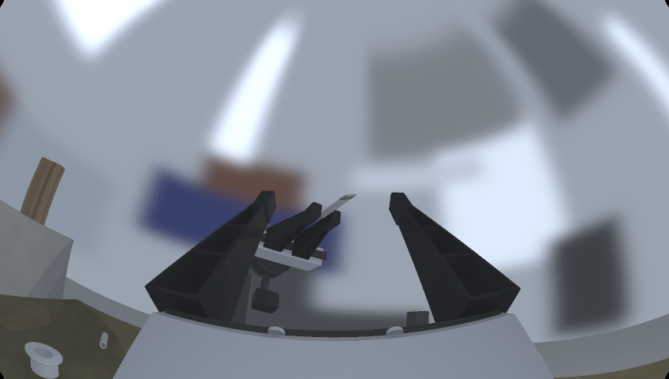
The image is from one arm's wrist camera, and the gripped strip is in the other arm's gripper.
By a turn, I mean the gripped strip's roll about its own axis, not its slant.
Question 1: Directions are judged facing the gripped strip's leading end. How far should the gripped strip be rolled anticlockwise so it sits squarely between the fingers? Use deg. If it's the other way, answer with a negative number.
-25.6
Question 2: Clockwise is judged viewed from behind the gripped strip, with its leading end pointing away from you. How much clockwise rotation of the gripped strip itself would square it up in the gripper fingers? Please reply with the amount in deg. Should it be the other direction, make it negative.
-25.6
